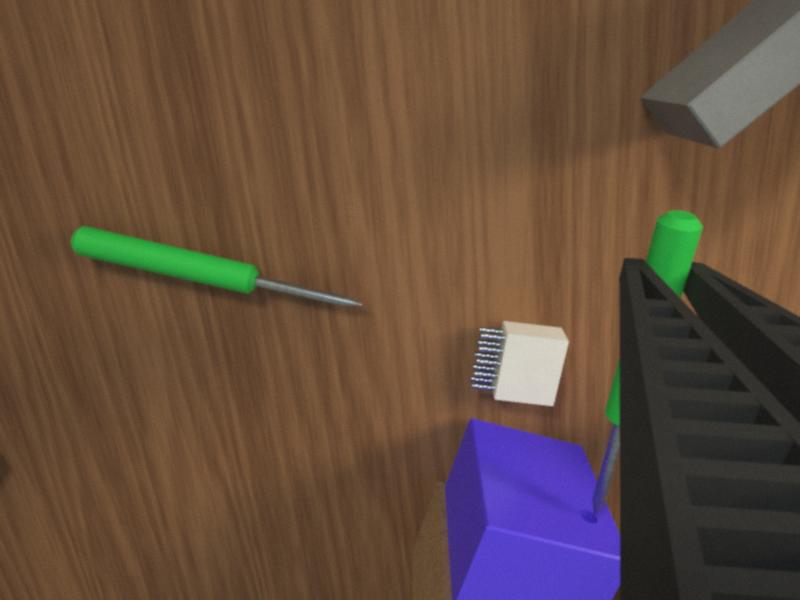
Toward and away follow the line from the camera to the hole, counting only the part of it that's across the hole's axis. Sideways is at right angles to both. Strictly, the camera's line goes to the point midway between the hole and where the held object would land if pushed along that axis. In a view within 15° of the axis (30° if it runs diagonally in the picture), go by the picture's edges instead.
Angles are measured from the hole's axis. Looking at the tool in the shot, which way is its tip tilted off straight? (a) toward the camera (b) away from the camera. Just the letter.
b
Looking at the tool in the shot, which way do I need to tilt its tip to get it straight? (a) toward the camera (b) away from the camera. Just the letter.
a
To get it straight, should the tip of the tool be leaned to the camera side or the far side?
Lean it 13° to the camera side.
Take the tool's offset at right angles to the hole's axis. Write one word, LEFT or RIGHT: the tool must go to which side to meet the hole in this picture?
LEFT
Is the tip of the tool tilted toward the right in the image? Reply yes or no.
yes
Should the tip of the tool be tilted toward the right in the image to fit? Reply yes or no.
no
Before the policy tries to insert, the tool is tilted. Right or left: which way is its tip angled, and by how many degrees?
Right, 7 degrees
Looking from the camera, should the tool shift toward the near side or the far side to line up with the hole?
Far side
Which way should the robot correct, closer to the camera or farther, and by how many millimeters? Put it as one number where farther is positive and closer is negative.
+1.7 mm
